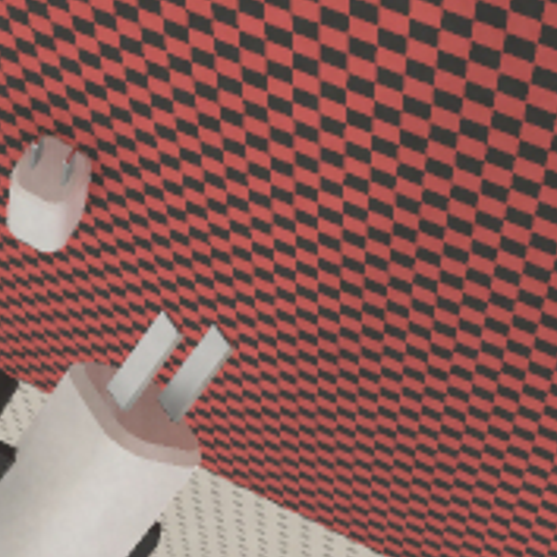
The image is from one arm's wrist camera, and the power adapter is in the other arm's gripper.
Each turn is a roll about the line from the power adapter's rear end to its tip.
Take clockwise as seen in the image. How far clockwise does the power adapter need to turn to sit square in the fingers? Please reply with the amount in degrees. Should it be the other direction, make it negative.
28

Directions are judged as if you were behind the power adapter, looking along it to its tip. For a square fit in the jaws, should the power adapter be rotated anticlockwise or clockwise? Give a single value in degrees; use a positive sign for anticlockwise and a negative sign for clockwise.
28

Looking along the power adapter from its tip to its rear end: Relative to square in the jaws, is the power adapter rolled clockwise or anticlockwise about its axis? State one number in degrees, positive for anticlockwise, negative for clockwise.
28

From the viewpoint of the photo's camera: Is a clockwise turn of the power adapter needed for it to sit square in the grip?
yes
